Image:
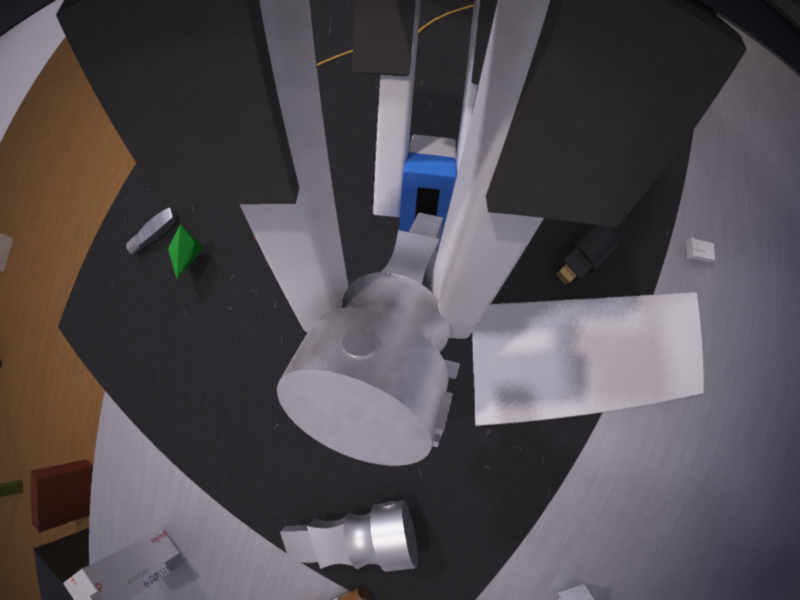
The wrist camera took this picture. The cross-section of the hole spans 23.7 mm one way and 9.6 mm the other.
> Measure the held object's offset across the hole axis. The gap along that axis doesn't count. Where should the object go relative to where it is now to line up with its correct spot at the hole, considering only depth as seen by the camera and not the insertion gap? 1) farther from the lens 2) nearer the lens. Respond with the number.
1
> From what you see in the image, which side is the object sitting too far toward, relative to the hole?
The right
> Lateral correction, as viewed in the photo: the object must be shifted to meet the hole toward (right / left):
Left
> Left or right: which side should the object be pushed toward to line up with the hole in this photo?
left
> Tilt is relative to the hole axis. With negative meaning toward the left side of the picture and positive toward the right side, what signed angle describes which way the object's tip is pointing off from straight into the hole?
+10°
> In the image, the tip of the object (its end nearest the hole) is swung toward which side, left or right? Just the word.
right
